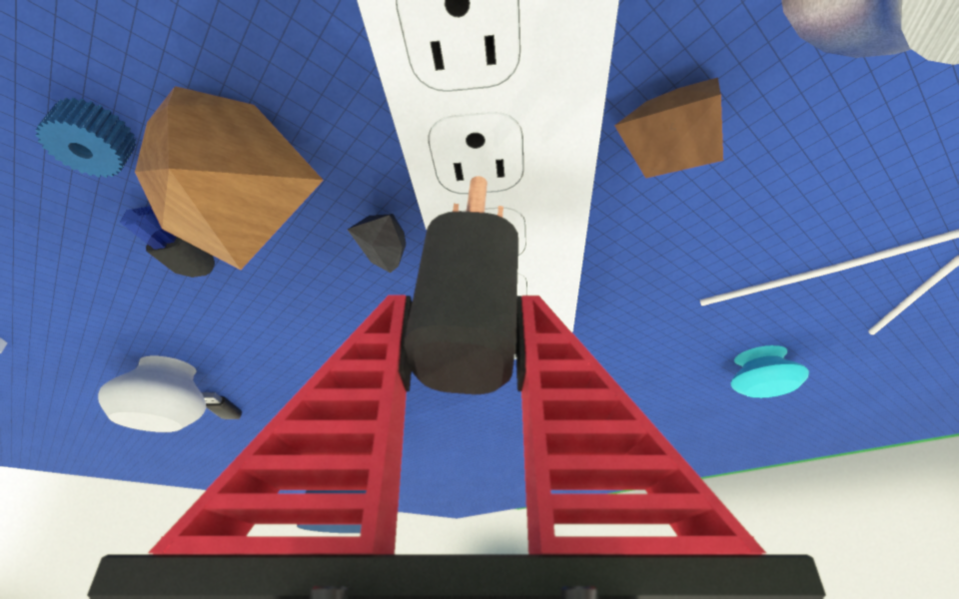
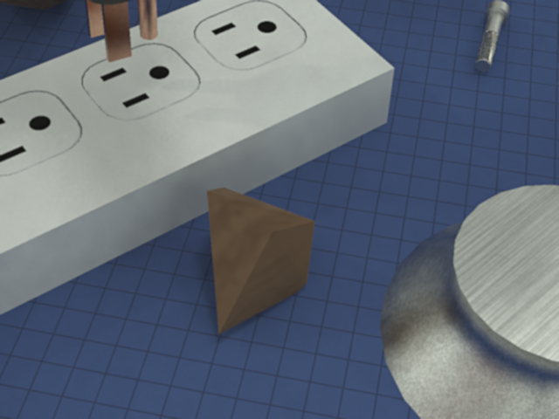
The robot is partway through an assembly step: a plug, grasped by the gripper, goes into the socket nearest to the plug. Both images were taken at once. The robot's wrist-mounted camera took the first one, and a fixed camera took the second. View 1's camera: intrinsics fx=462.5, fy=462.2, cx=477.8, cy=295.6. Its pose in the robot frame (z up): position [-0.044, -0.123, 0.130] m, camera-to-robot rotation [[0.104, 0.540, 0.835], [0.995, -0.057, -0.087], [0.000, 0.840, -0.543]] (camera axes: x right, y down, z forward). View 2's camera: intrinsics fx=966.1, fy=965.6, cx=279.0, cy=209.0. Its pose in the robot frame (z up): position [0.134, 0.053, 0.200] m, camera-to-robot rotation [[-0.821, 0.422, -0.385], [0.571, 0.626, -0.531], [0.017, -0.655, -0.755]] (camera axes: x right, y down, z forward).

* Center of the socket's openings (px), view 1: (477, 156)
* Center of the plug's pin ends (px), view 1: (478, 198)
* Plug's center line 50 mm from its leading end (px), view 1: (461, 353)
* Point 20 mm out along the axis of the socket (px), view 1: (477, 206)
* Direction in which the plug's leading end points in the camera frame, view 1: [0.08, -0.80, 0.60]
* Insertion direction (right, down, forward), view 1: [0.00, -0.84, 0.54]
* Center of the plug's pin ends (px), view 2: (128, 41)
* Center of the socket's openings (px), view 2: (140, 80)
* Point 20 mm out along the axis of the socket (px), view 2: (133, 22)
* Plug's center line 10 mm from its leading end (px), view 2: (125, 8)
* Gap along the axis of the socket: 14.7 mm
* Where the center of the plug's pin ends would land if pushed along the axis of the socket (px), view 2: (133, 83)
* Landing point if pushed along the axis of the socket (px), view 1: (478, 162)
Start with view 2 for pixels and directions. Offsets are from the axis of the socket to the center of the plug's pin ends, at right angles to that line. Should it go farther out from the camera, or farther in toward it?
Farther out from the camera, 1.0 mm.
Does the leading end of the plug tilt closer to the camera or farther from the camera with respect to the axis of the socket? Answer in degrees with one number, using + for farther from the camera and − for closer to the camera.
-5
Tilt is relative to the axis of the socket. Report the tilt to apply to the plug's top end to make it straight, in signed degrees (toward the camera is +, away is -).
+5°
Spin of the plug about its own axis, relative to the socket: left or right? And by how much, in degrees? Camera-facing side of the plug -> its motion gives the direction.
Left, 6°
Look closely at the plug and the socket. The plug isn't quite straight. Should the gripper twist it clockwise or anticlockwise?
anticlockwise
